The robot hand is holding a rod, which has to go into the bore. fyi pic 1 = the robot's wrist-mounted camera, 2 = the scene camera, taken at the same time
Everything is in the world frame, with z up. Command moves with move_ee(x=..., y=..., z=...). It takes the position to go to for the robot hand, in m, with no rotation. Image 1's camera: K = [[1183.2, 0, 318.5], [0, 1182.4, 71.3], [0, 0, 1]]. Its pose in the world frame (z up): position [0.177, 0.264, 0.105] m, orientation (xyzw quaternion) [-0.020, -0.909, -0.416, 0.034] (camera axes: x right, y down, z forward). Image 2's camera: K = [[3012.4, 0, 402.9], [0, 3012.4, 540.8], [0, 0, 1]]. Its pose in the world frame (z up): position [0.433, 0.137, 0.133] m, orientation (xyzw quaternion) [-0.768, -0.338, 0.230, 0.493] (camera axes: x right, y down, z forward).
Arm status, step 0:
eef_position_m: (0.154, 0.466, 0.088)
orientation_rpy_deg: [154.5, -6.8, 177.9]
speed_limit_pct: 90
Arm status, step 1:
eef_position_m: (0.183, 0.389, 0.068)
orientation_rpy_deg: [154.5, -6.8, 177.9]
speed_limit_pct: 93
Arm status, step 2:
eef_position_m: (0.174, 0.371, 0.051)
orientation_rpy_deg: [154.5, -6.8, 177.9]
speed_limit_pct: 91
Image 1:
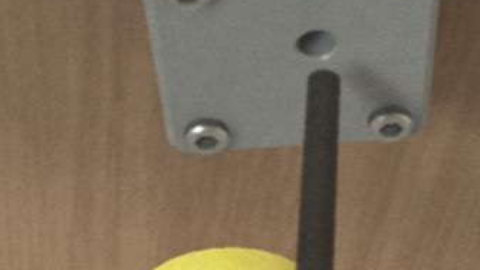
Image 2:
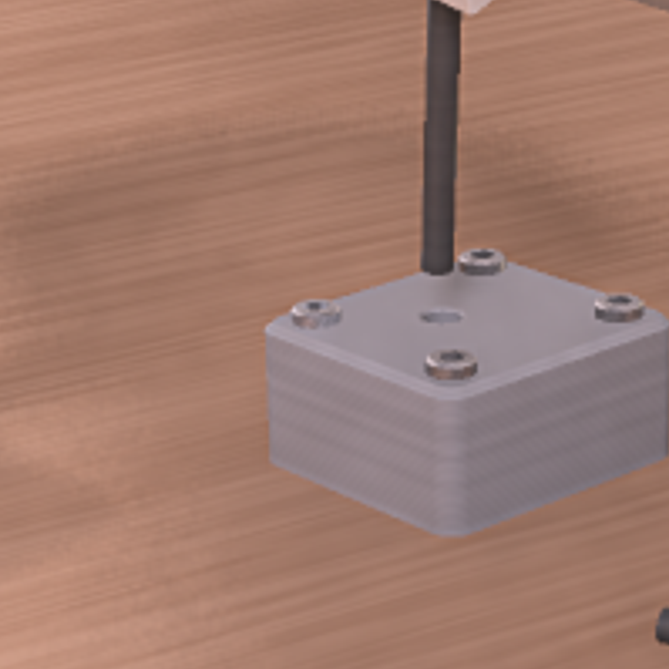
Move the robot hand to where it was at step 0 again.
move_ee(x=0.154, y=0.466, z=0.088)
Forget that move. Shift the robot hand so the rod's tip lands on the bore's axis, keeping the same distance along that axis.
move_ee(x=0.174, y=0.371, z=0.051)
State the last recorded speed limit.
91%
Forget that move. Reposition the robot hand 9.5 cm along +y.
move_ee(x=0.174, y=0.466, z=0.051)
